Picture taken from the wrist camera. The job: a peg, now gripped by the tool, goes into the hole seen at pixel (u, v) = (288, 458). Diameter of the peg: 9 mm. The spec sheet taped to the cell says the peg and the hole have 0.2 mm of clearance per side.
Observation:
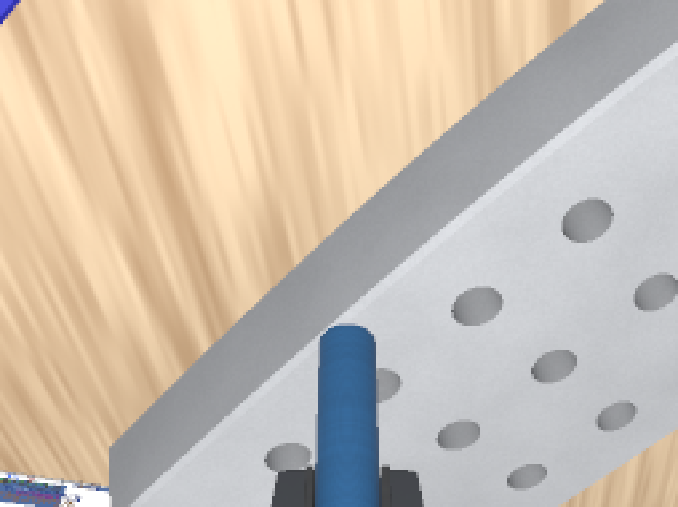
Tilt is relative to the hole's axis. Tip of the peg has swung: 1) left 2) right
2
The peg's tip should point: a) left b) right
a
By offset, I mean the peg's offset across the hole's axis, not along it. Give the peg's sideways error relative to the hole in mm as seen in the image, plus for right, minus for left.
+14.2 mm
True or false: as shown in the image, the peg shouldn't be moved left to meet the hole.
False
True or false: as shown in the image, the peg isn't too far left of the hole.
True
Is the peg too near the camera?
Yes
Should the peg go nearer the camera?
No
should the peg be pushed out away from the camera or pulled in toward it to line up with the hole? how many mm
pushed out away from the camera, 39.9 mm
